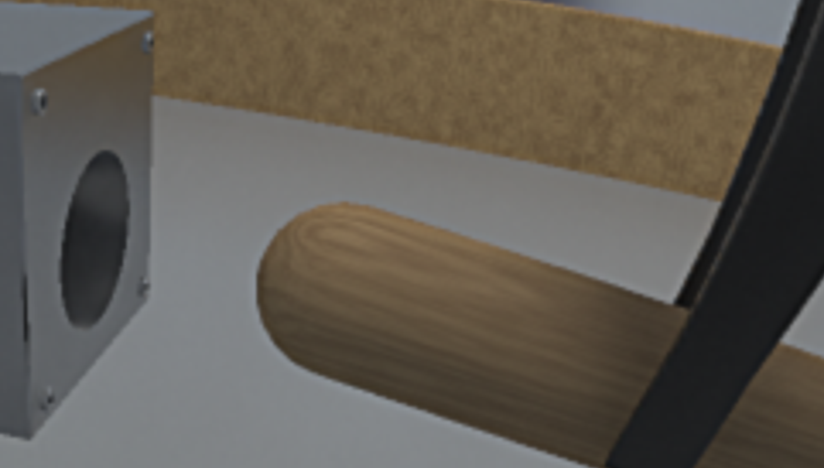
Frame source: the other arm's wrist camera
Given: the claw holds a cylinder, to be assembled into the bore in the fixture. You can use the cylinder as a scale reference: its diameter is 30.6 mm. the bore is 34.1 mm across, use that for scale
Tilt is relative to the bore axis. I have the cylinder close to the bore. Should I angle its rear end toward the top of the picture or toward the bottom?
Top
